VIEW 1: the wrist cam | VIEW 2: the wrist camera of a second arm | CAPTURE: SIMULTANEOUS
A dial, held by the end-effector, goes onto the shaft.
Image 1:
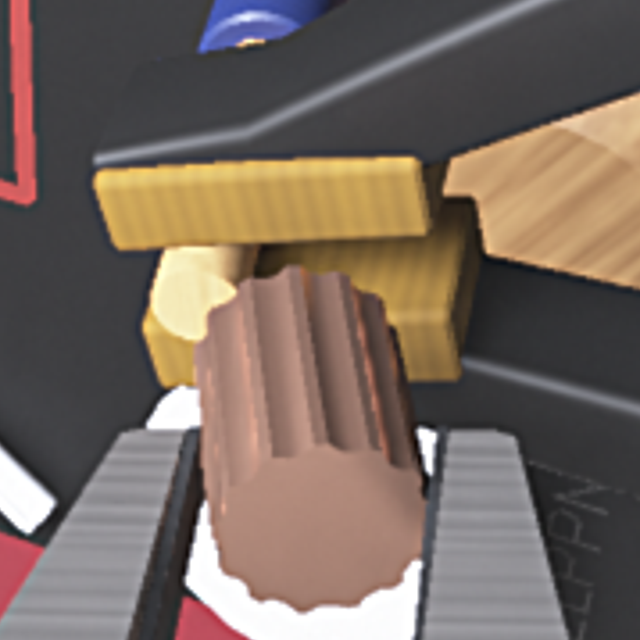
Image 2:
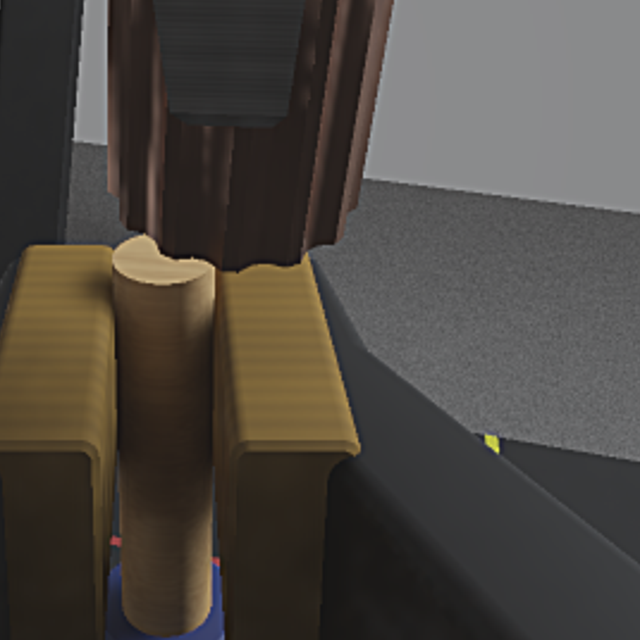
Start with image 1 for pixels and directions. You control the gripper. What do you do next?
Swing the dial's back end 12° to the left and 8° away from the viewer, pivoting on its leading end. Shift the dial 10 mm to the left and 9 mm away from the viewer. Then push it straight on.
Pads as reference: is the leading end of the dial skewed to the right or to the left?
left
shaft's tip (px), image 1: (197, 306)
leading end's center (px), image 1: (296, 351)
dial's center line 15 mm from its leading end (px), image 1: (313, 465)
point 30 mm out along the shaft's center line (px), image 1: (136, 546)
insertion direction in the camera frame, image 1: [-0.02, -0.72, 0.69]
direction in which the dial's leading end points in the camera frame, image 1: [-0.25, -0.66, 0.71]
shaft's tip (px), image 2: (163, 257)
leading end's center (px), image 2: (232, 184)
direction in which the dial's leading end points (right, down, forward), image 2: [-0.03, 0.81, 0.58]
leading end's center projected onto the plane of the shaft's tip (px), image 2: (229, 340)
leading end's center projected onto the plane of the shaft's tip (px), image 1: (316, 254)
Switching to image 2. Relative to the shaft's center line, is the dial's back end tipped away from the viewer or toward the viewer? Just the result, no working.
toward
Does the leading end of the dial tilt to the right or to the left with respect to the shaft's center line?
left
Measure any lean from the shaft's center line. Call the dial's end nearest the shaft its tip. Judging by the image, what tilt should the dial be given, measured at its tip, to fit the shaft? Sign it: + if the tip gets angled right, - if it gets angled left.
3°
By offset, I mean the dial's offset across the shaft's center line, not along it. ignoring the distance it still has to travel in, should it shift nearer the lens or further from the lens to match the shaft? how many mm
further from the lens, 12 mm
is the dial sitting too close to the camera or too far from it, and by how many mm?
too close to the camera, 12 mm
